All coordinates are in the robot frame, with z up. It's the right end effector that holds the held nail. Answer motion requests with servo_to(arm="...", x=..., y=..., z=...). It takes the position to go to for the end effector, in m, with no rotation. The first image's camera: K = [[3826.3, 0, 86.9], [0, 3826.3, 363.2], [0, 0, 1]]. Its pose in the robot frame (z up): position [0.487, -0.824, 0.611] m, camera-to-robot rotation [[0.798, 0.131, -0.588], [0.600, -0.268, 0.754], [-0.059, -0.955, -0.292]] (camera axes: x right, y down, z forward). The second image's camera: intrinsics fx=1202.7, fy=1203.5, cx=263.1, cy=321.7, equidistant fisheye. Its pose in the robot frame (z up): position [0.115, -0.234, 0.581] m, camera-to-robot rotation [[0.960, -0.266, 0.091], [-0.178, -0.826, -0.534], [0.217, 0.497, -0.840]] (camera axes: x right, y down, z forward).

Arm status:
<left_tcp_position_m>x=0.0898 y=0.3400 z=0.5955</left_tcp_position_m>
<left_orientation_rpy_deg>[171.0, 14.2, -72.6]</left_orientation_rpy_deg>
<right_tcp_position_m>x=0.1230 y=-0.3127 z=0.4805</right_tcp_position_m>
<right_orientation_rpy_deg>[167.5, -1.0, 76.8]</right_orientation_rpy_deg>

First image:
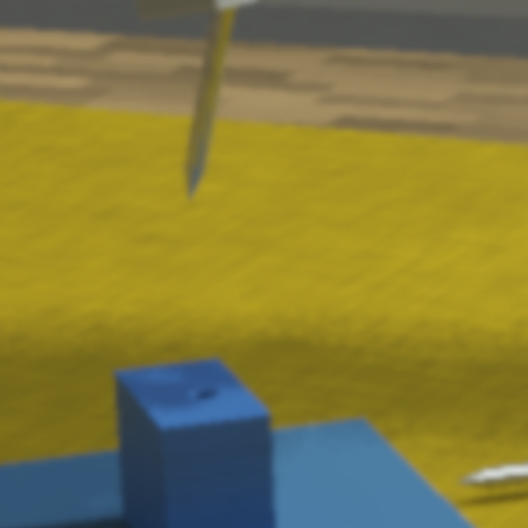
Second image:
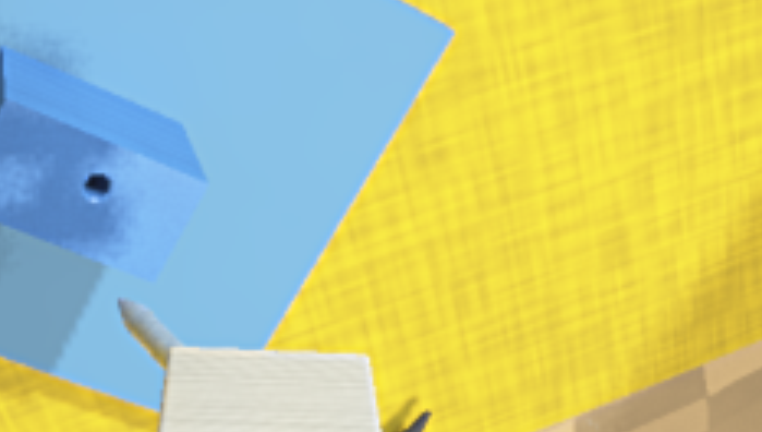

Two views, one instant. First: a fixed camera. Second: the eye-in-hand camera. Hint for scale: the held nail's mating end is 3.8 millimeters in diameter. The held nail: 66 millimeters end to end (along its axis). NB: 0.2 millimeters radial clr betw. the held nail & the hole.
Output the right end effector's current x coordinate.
0.1230
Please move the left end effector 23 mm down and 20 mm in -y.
servo_to(arm="left", x=0.0898, y=0.3200, z=0.5725)
